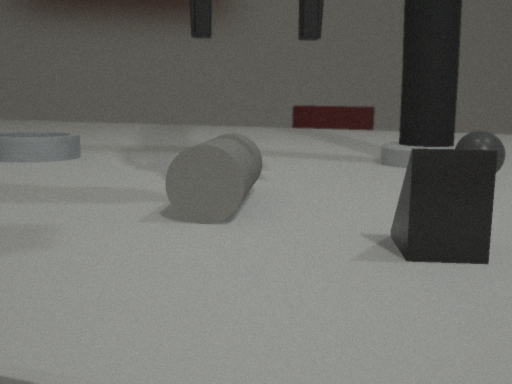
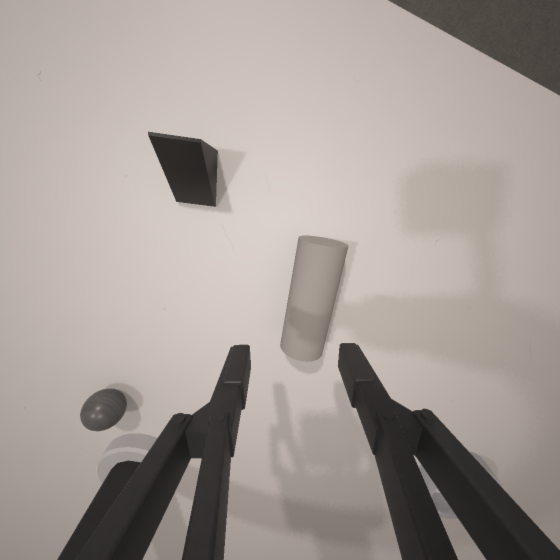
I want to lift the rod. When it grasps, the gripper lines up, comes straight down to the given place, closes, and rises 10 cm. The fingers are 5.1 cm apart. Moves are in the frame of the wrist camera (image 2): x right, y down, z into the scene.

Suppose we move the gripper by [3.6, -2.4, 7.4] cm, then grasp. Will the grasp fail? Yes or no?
Yes

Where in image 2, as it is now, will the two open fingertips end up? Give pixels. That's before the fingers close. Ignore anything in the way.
[301, 302] and [359, 301]

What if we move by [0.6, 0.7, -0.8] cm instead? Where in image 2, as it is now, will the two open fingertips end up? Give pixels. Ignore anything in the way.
[260, 373] and [353, 371]

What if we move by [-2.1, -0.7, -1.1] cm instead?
[209, 350] and [304, 349]
